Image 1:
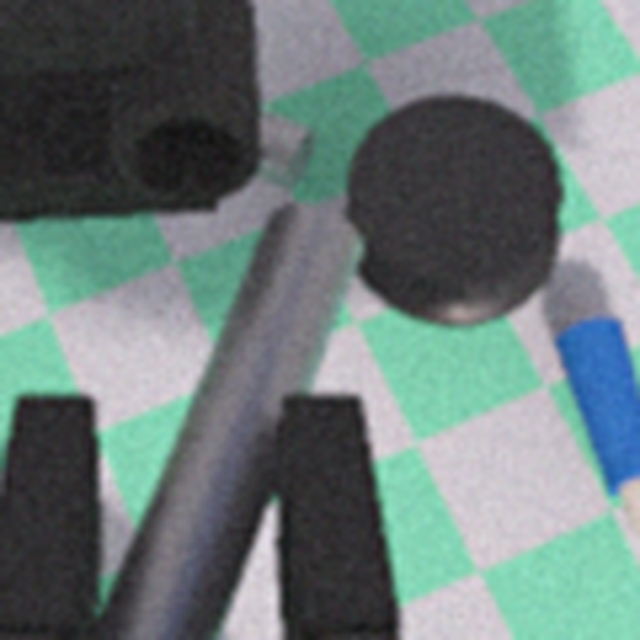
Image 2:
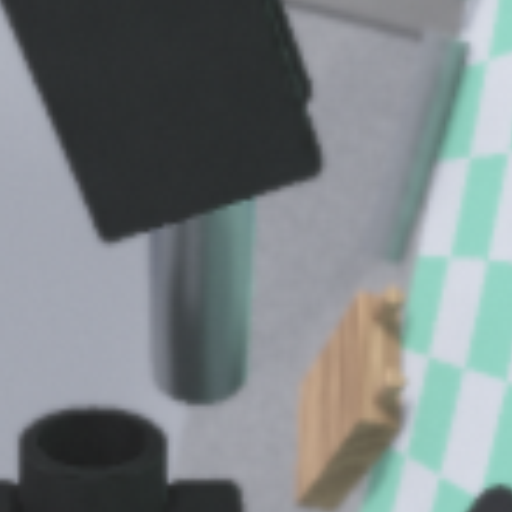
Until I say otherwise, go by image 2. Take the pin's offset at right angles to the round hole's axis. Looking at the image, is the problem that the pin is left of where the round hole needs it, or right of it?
It's right of it.
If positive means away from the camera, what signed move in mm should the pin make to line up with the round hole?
-14.1 mm
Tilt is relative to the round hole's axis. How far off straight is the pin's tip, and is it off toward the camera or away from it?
19°, away from the camera
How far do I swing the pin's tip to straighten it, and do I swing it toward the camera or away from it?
19°, toward the camera
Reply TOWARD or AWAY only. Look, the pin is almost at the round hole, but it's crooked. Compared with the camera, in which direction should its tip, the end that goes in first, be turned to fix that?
TOWARD
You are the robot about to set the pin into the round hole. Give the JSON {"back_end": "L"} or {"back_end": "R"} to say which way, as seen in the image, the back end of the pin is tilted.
{"back_end": "L"}
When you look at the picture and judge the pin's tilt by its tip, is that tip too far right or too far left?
The tip is too far right.
